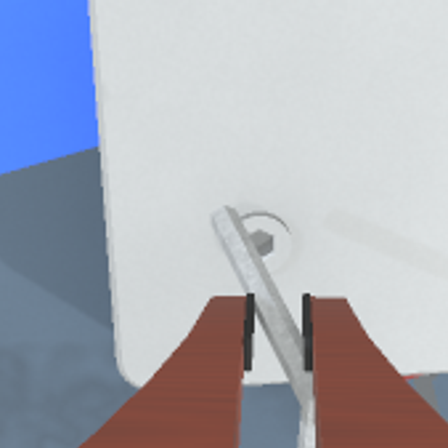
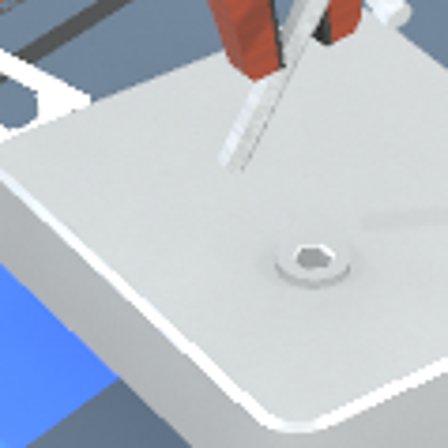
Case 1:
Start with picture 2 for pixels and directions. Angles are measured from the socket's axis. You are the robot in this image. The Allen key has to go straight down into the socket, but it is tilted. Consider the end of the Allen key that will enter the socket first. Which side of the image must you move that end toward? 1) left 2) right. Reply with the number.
2
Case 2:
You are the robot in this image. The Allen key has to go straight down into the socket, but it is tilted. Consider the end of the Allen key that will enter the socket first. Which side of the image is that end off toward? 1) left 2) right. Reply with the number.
1
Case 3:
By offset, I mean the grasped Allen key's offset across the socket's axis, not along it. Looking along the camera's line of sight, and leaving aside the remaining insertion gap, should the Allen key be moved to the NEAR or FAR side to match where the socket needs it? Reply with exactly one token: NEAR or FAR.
NEAR
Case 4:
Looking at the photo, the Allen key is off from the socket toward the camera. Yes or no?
No
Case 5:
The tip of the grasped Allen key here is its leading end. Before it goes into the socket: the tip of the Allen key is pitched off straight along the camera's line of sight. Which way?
Away from the lens
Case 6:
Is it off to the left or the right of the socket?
left
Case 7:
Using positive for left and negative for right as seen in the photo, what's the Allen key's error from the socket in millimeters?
+10 mm
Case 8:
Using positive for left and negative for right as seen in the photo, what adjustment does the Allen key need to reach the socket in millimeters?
-10 mm
